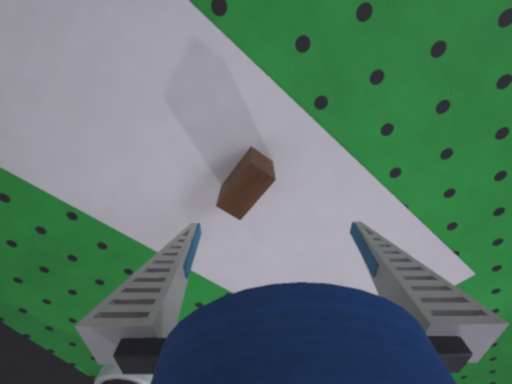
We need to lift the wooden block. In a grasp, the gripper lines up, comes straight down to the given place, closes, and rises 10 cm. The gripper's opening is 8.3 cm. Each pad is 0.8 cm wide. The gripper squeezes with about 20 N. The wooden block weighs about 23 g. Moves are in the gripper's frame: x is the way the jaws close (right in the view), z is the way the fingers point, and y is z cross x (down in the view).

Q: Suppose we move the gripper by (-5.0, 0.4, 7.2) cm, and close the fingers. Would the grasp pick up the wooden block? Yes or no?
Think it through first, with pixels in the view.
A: Open fingertips: (157, 178) and (258, 177)
Their height above the table: 1.6 cm
Way in: a finger hits the wooden block at (260, 193).
Answer: No

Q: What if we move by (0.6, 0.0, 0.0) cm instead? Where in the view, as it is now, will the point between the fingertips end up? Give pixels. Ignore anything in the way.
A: (285, 227)
